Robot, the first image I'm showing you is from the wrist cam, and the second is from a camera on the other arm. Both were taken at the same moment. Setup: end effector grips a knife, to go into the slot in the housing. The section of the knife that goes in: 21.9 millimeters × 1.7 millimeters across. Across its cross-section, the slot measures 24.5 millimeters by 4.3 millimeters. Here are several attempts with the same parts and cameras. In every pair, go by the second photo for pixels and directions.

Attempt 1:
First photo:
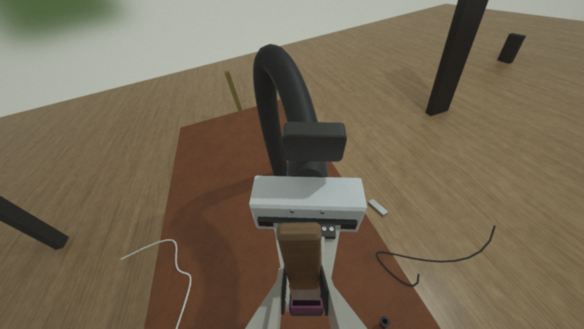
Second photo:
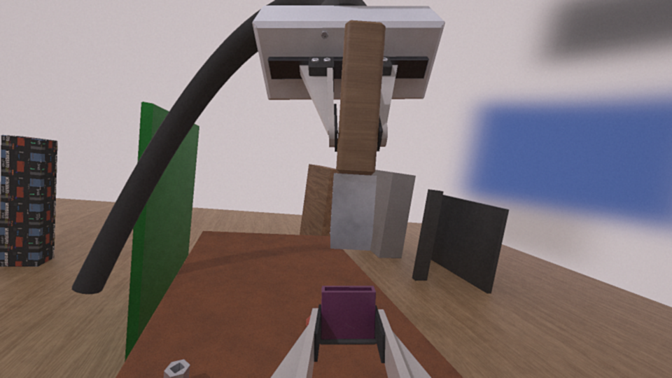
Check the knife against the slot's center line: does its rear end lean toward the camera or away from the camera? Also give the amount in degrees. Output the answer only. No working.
1° toward
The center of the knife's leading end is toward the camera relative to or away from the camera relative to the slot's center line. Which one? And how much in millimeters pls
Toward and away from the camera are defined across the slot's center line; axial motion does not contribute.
1.8 mm away
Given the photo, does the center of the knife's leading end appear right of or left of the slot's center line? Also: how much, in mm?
0.6 mm right
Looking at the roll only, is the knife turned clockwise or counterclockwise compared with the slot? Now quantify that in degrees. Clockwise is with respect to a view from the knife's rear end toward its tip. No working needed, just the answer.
0°
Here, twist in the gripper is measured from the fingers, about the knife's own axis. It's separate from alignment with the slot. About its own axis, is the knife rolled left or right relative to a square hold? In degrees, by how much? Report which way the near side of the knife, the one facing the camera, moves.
0°
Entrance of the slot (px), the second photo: (348, 289)
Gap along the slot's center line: 20.4 mm

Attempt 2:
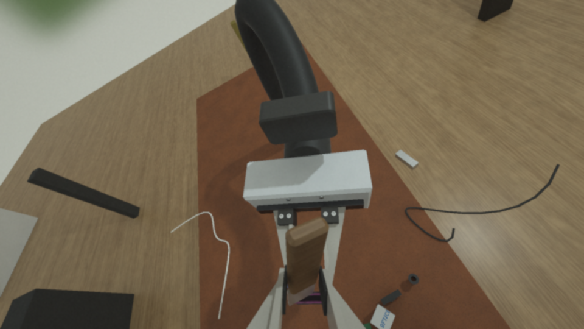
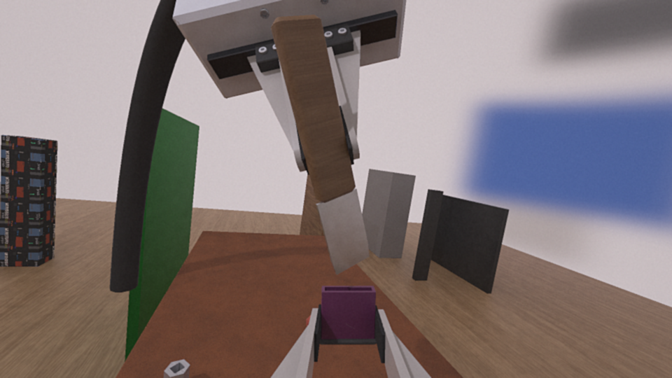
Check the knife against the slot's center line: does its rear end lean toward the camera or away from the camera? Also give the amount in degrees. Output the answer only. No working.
16° toward
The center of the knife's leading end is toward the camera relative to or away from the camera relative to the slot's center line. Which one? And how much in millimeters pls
0.7 mm away
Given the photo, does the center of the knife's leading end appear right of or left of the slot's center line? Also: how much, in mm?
2.2 mm right
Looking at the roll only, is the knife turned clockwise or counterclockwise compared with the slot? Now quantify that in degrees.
27° counterclockwise
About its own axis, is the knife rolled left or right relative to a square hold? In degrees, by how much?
27° right
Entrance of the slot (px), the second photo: (348, 289)
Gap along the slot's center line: 12.5 mm

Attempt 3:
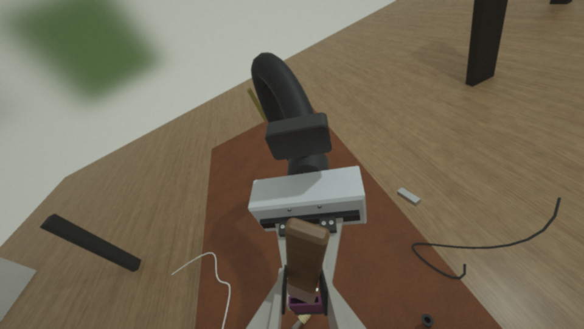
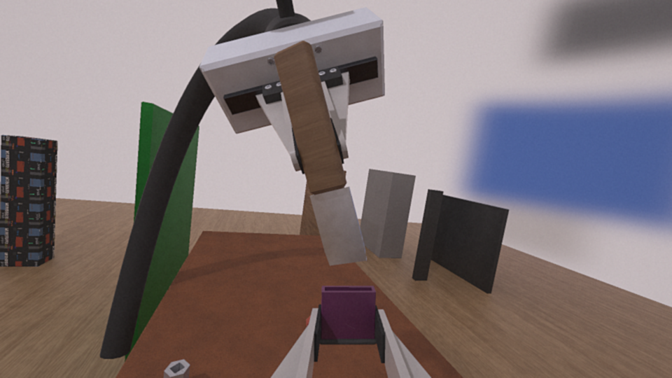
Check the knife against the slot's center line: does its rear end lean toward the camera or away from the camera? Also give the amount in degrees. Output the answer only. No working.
1° toward
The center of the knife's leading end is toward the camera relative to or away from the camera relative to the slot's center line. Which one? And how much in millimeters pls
2.4 mm away
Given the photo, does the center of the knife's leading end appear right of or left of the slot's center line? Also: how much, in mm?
0.4 mm left
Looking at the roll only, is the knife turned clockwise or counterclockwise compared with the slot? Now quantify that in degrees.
20° clockwise
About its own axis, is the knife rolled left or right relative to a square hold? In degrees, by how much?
20° left
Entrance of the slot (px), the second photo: (348, 289)
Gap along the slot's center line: 12.9 mm

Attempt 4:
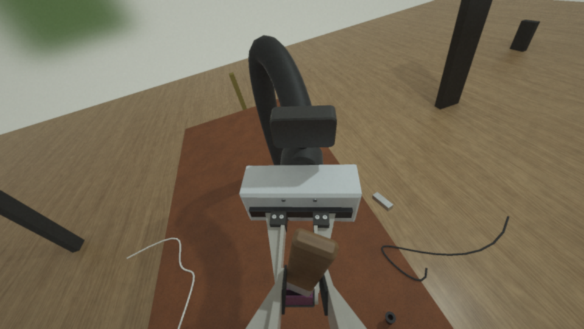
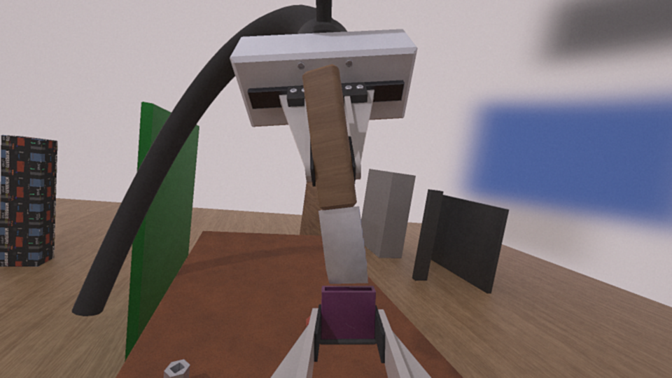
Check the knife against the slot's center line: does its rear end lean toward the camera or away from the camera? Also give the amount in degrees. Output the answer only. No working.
4° away
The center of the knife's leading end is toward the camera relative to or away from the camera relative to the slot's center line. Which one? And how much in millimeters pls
0.0 mm
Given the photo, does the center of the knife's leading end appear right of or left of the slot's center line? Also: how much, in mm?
0.1 mm left
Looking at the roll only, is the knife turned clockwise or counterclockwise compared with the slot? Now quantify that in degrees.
19° clockwise
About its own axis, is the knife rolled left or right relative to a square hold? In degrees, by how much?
19° left
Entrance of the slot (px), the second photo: (348, 289)
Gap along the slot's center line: 3.1 mm
